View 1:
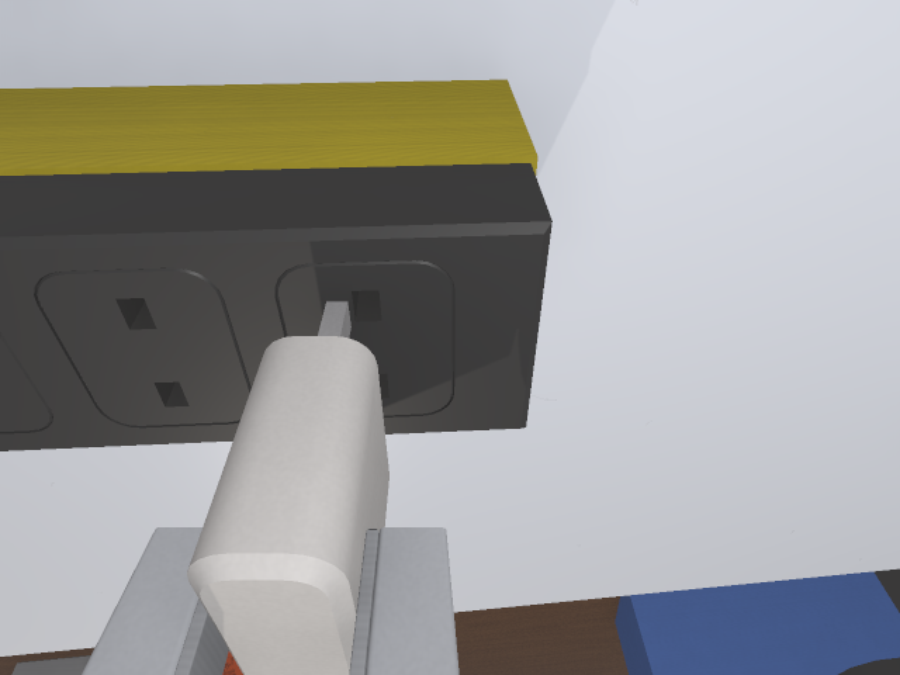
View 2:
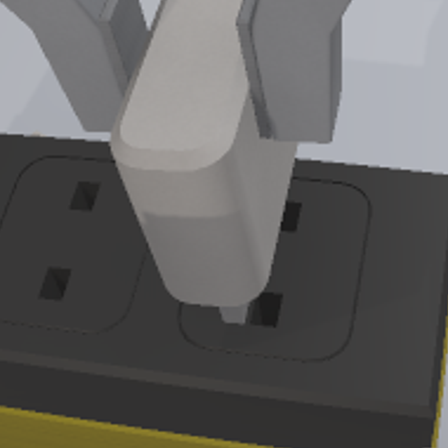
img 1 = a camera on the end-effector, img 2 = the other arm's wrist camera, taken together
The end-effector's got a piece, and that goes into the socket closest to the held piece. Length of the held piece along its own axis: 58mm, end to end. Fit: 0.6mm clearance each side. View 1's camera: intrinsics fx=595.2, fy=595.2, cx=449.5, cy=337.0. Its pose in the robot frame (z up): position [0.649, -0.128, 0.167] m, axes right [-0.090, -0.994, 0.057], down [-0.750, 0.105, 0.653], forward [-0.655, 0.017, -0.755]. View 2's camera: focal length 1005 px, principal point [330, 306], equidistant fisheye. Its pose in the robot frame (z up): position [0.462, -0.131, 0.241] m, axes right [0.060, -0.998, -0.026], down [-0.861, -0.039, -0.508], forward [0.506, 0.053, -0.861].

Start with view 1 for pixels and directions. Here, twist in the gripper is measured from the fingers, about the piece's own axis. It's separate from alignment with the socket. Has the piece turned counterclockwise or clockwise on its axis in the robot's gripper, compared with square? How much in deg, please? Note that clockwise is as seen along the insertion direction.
0°
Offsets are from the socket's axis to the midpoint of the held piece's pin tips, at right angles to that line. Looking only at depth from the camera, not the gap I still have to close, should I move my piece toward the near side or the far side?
Toward the near side.
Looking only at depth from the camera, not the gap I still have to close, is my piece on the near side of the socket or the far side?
It's on the far side.
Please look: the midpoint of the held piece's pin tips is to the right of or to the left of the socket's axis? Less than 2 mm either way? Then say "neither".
left
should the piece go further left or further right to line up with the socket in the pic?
further right
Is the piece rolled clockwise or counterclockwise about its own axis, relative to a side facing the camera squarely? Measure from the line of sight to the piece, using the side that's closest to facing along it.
counterclockwise
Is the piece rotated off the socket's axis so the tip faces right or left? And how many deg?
right, 3°
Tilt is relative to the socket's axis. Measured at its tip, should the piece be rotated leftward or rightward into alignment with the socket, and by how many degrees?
Leftward, 3°
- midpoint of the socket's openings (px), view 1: [371, 348]
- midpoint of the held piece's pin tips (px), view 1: [346, 354]
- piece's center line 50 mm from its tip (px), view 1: [299, 593]
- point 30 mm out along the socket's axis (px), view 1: [364, 468]
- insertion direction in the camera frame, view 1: [-0.06, -0.65, 0.76]
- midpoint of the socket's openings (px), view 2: [276, 261]
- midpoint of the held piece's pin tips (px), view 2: [248, 262]
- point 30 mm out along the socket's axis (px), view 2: [264, 166]
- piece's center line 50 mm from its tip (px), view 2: [202, 88]
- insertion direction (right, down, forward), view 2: [0.03, 0.51, 0.86]
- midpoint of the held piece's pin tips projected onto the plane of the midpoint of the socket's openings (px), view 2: [248, 263]
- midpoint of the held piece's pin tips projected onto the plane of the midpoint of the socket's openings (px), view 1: [346, 353]
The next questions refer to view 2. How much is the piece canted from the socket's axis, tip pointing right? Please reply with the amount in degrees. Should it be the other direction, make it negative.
+3
